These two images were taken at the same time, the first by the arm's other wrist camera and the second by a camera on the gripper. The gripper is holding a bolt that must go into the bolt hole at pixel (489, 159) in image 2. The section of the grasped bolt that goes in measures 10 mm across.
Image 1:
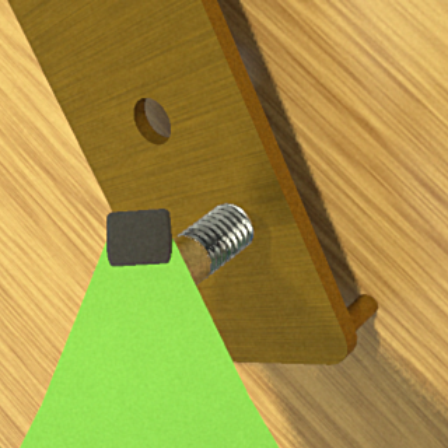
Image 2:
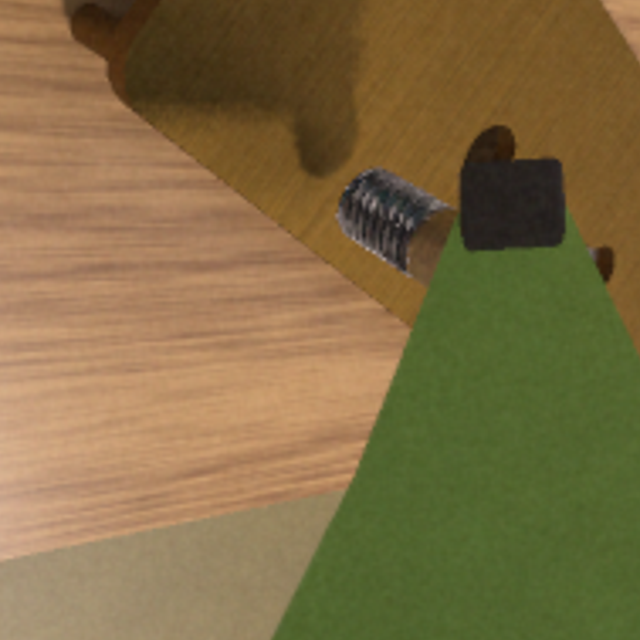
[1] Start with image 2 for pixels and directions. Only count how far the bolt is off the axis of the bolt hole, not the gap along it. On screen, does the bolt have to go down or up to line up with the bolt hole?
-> Up
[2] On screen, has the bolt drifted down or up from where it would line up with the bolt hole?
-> Down
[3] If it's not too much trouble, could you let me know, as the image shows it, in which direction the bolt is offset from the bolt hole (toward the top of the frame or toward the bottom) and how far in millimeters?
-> Toward the bottom of the frame, 13.1 mm
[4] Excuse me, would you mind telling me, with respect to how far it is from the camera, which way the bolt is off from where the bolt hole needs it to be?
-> Too near the camera
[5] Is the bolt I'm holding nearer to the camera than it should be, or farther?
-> It's nearer than it should be.
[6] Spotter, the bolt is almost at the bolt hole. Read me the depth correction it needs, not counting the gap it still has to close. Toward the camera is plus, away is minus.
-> -26.2 mm
